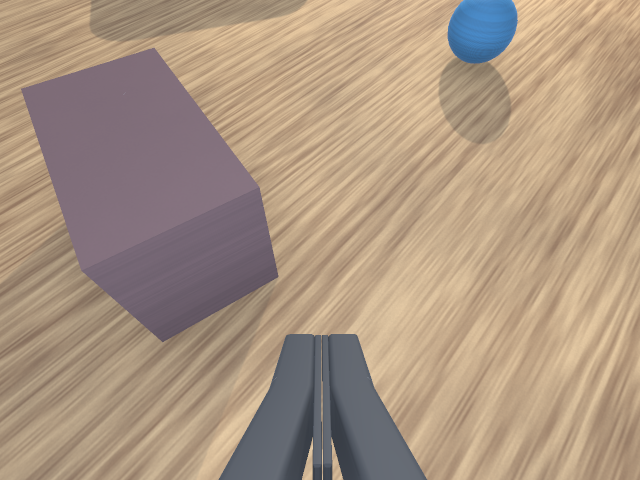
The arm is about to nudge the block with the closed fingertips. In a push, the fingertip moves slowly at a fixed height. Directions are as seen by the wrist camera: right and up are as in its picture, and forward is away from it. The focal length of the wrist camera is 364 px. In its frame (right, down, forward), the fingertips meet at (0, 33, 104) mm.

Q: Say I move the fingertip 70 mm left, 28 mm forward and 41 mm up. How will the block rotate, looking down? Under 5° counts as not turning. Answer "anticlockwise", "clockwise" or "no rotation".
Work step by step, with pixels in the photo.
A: The push goes from (321, 356) to (127, 219).
In the photo, it goes mostly left.
The center of mass is at (158, 189). Projected to the push's height, it's at (147, 169).
The push's line passes below the center of mass.
Pushing left, below the center of mass, turns it clockwise.
Answer: clockwise
